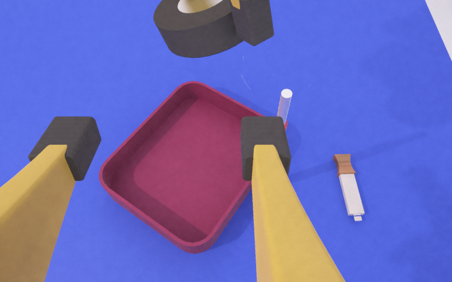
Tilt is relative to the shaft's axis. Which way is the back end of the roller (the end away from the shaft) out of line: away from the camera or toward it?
Away from the camera
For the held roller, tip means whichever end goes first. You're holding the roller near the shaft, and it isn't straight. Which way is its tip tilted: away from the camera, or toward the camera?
toward
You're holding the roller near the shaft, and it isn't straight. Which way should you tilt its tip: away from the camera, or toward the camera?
away
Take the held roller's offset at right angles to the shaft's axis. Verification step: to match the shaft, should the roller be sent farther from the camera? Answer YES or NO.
NO
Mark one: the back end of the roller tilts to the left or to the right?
left
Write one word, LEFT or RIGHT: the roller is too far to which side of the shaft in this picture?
LEFT
